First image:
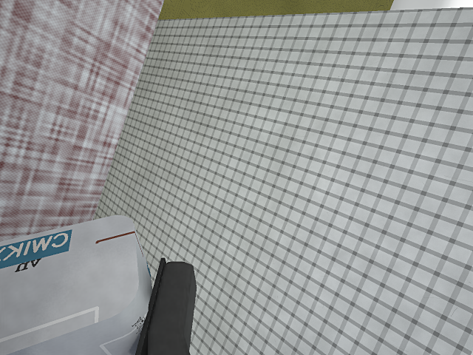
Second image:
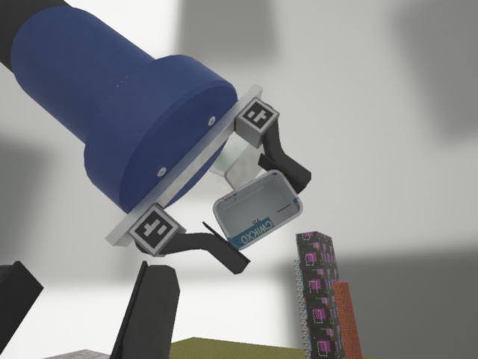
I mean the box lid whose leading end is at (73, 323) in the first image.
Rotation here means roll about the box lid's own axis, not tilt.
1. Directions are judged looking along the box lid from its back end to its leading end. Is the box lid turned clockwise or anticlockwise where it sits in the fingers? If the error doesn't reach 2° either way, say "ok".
anticlockwise

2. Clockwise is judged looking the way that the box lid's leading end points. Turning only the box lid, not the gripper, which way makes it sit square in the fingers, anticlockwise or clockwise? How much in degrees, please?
clockwise, 20.9°

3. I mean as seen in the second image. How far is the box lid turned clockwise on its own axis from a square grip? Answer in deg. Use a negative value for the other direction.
+20.9

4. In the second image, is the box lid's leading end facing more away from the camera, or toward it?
toward

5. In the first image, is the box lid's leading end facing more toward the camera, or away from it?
away
